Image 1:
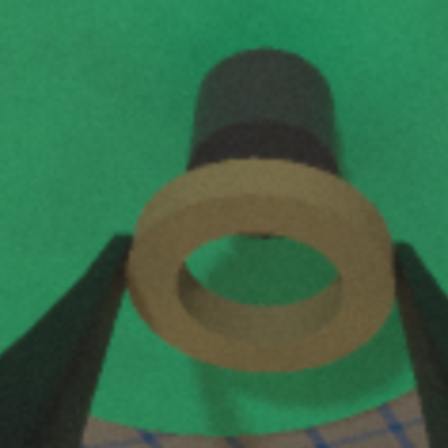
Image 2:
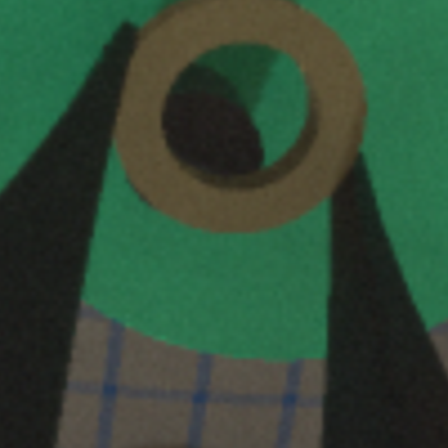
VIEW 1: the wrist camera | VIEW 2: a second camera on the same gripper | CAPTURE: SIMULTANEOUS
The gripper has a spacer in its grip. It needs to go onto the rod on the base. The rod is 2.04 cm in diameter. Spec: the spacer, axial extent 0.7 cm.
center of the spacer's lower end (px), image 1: (262, 253)
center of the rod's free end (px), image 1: (262, 181)
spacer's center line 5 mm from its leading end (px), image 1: (260, 279)
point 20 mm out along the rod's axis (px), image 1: (259, 283)
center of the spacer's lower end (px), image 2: (232, 105)
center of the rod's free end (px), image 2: (193, 157)
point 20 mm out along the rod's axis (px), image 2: (208, 203)
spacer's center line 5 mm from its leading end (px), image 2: (239, 114)
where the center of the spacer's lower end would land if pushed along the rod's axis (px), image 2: (229, 99)
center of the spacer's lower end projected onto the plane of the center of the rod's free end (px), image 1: (263, 239)

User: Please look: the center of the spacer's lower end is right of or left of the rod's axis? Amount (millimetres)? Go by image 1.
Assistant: right, 0.3 mm

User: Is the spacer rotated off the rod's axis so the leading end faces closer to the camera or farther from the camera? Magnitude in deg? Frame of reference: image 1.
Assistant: closer, 3°

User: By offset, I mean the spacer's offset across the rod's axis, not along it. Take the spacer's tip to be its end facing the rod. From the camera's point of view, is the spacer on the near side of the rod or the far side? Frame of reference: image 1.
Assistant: The far side.

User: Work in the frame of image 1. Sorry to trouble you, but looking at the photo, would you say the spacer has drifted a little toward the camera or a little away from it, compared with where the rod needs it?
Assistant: away

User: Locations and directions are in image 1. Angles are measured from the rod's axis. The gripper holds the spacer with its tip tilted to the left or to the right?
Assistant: The tip is tilted to the right.

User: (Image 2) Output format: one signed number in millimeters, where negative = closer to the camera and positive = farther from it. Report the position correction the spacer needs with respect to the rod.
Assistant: 6.7
